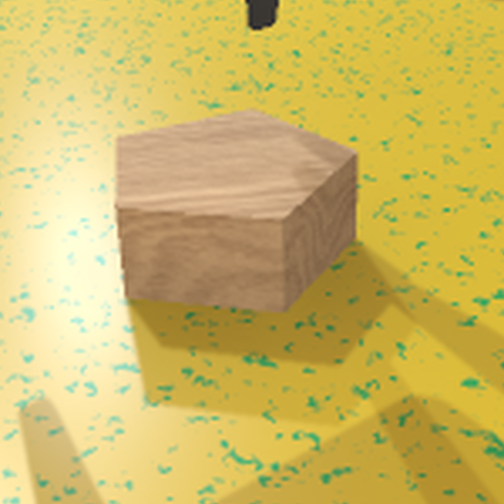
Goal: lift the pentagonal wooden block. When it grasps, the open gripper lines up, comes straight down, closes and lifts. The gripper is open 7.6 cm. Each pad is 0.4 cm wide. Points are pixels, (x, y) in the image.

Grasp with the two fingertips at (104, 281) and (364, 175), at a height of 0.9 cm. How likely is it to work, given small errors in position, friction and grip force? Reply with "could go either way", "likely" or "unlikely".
likely
